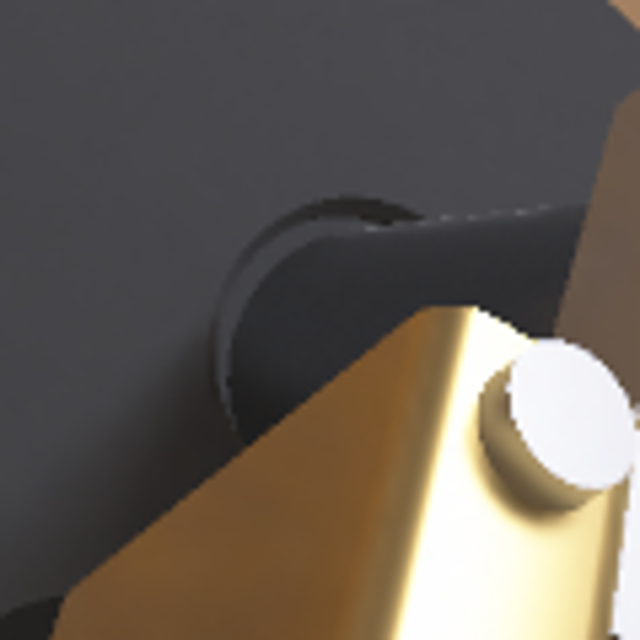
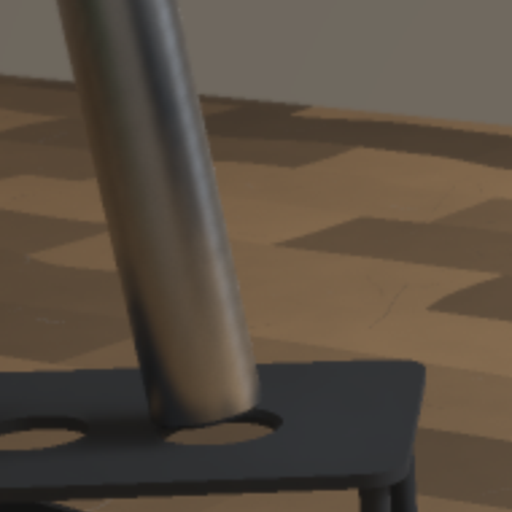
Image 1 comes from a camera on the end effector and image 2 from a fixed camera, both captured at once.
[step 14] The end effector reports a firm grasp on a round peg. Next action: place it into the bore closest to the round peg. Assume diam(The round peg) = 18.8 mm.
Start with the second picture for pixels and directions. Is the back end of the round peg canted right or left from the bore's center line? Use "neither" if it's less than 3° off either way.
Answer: left
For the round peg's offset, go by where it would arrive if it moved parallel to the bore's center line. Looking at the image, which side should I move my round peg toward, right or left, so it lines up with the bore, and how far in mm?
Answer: Right, 1.6 mm
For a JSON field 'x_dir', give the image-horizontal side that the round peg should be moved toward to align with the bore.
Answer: right
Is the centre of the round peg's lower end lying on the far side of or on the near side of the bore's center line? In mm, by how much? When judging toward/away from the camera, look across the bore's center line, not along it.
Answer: 0.0 mm
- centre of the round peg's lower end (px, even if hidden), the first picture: [358, 368]
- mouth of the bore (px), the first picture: [355, 351]
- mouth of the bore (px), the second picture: [219, 425]
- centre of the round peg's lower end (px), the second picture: [208, 413]
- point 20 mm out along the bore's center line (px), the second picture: [210, 312]
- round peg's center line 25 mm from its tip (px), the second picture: [177, 273]
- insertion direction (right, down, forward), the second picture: [0.01, 0.96, 0.27]
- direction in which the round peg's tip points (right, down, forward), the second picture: [0.14, 0.95, 0.27]
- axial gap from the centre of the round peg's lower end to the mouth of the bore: 2.3 mm
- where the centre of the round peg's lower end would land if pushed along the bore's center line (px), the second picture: [209, 426]
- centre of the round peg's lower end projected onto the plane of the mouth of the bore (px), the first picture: [344, 372]
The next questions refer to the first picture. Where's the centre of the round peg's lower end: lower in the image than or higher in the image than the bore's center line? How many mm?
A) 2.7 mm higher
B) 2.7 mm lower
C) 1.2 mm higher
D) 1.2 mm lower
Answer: D
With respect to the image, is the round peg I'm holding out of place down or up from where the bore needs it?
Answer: down
